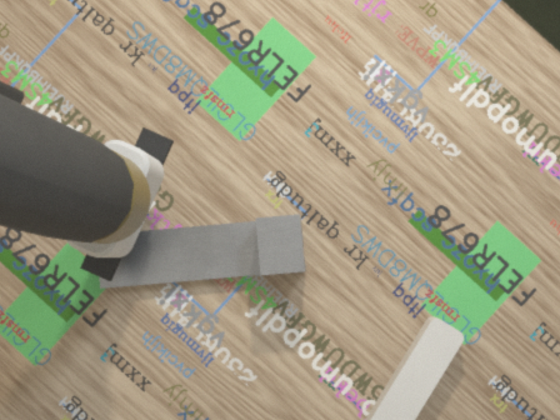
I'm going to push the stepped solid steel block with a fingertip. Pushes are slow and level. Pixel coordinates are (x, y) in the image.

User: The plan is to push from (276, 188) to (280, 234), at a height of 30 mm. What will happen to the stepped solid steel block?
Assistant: It slides, and turns clockwise by about 15° (seen from above).
